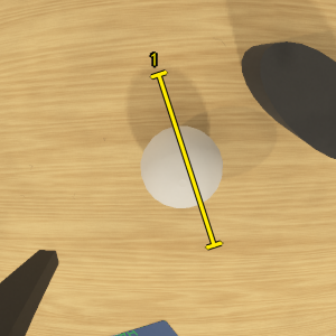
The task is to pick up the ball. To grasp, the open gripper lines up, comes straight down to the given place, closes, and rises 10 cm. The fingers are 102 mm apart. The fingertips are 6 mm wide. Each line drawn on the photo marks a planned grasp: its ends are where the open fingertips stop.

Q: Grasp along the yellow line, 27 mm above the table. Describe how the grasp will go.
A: It's held firmly, and lifts cleanly.
